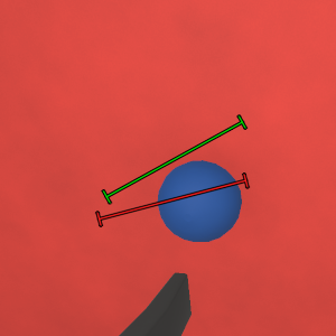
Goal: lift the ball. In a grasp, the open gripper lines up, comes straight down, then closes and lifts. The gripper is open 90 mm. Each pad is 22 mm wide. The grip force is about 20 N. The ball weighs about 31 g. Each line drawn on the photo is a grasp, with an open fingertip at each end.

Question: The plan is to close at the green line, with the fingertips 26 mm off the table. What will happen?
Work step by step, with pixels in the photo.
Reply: Open fingertips: [106, 196] and [242, 122]
Way in: clear.
The fingers overlap it by 13 mm from their tips.
They meet a corner or a slope.
That's too steep for friction to hold.
Answer: It slips out as the fingers close.
